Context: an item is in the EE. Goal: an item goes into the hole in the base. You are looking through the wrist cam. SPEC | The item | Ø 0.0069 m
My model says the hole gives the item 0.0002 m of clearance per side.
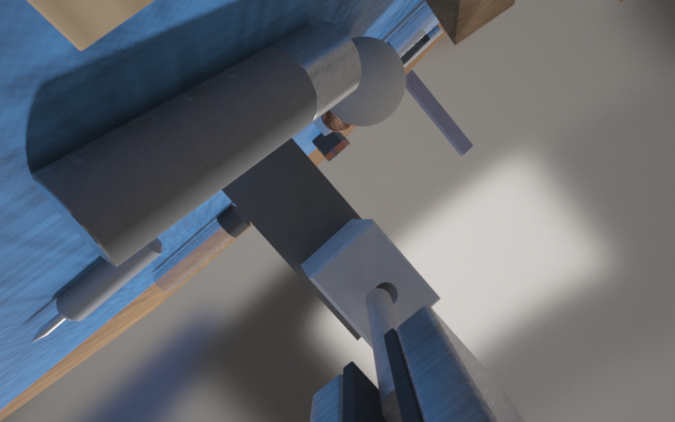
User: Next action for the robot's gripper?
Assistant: Tilt the item's tail end 11 deg right and 9 deg toward the top of the picture, pivoting on its tip. Move the item 4.0 mm right. Then push it straight in.
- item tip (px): [378, 300]
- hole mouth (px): [385, 294]
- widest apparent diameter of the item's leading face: 26 px
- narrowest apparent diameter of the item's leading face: 25 px
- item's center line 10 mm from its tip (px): [382, 316]
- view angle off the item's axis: 22 deg
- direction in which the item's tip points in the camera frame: [0.02, -0.14, 0.99]
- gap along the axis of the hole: 6.5 mm
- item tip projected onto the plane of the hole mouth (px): [372, 296]
